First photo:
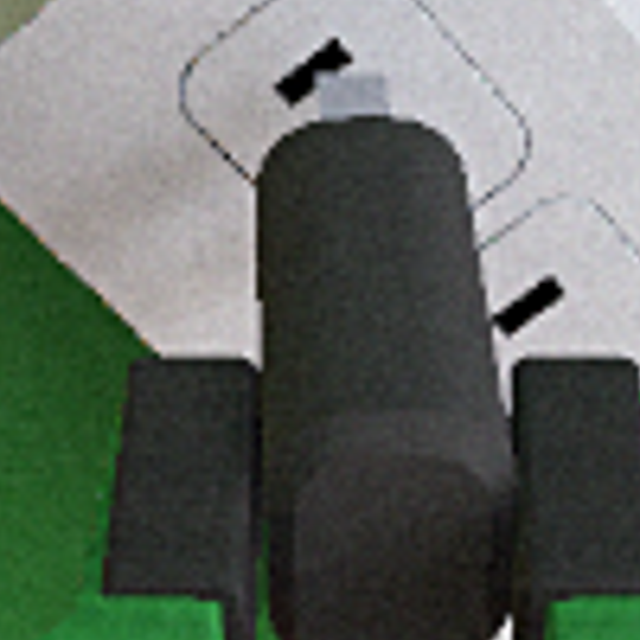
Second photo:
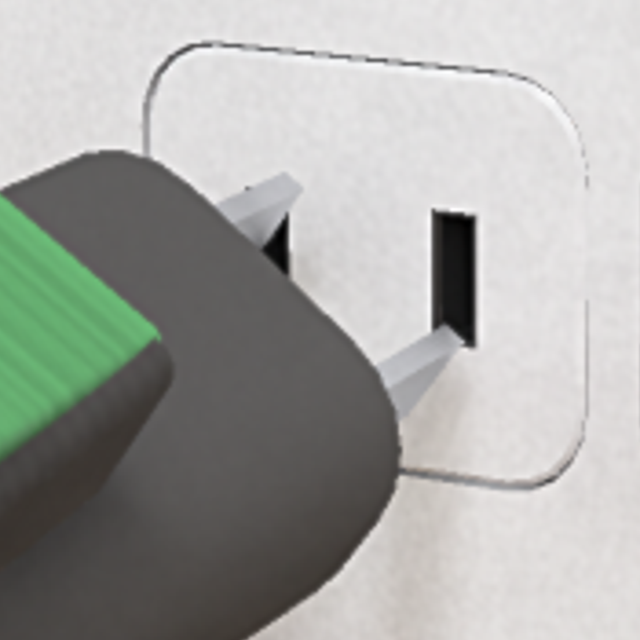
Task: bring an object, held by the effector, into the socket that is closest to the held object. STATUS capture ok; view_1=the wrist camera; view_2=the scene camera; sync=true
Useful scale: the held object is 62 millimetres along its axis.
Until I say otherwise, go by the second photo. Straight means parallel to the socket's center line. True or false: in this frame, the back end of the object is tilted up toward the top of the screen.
False
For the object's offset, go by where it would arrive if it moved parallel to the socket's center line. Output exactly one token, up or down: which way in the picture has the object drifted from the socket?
down
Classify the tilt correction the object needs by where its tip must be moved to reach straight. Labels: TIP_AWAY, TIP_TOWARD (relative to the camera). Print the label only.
TIP_TOWARD
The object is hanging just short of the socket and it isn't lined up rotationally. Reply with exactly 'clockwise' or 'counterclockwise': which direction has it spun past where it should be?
clockwise
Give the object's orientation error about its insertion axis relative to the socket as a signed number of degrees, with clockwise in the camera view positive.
39°
